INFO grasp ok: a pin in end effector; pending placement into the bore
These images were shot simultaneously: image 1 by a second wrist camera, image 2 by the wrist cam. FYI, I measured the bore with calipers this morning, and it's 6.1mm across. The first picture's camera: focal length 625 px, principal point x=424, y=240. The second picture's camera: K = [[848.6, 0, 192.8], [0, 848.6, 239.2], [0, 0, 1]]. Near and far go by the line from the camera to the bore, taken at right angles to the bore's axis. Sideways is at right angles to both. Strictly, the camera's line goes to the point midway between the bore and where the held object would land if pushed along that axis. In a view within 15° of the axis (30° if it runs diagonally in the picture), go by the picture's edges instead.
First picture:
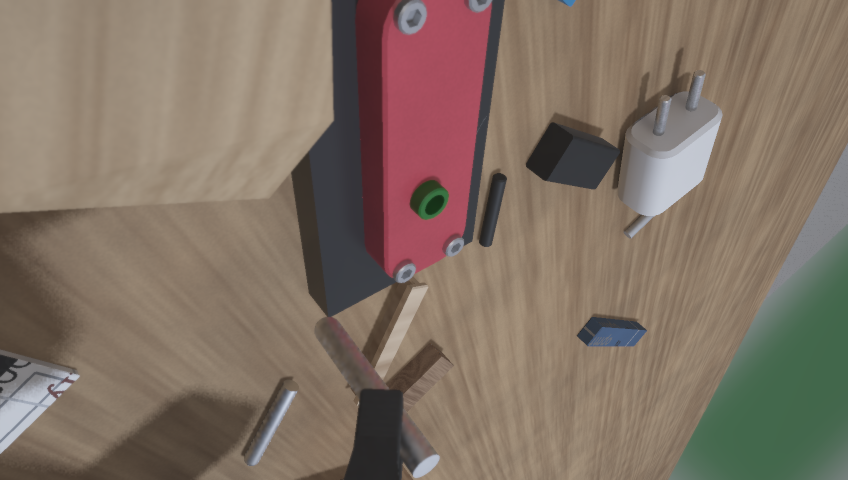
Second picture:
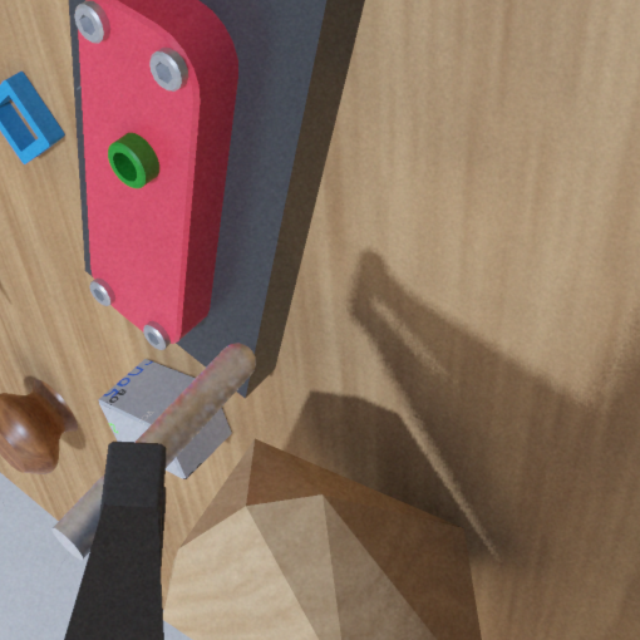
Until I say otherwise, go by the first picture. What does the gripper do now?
Tilt the pin's tail end 3 deg further from the camera, pivoting on its leading end. Shift the pin 37.0 mm to the right and 18.5 mm further from the camera. Then slide it straight in.
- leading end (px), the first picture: x=321, y=321
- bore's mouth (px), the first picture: x=434, y=205
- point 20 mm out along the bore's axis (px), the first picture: x=486, y=252
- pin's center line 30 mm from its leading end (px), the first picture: x=399, y=429
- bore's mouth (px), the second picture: x=124, y=167
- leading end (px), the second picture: x=248, y=350
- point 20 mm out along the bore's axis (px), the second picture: x=40, y=225
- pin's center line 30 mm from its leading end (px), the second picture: x=112, y=495
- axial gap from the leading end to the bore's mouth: 14.9 mm
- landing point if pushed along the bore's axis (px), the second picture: x=307, y=294
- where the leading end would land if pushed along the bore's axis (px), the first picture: x=287, y=277
